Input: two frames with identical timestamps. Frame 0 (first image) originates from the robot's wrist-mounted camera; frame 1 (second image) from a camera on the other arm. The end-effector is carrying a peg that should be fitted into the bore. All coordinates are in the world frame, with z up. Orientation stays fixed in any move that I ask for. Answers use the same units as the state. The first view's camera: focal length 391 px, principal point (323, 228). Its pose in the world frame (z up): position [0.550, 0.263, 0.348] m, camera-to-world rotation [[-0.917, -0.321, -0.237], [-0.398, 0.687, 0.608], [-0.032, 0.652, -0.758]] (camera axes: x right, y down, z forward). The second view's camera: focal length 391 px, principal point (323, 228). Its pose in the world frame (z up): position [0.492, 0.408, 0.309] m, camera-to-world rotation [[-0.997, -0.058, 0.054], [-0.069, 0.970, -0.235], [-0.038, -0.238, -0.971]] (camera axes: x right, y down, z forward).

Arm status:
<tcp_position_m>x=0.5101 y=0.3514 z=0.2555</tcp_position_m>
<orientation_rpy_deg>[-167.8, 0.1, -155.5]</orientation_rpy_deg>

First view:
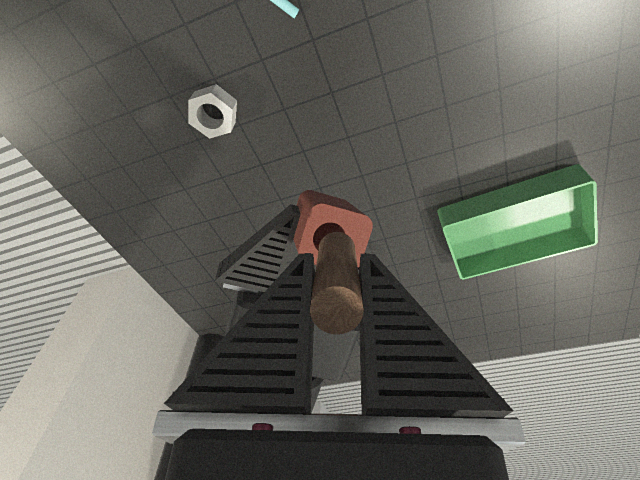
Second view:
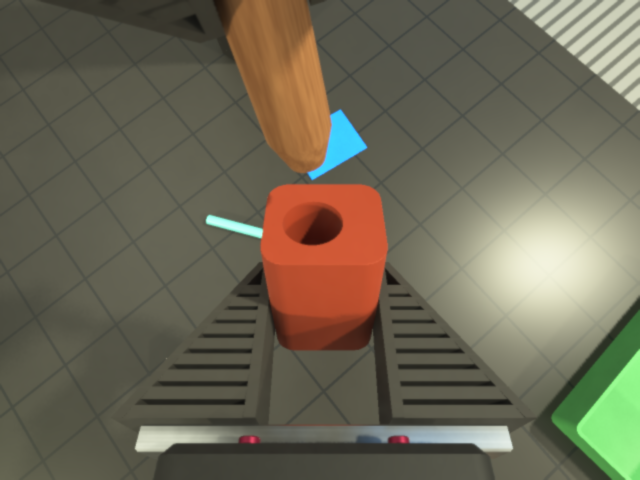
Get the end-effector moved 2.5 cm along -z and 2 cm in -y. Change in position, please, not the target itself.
x=0.0000 y=-0.0200 z=-0.0250
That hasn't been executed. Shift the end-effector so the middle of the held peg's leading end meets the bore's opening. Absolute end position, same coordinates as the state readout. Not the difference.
x=0.5087 y=0.3633 z=0.2406
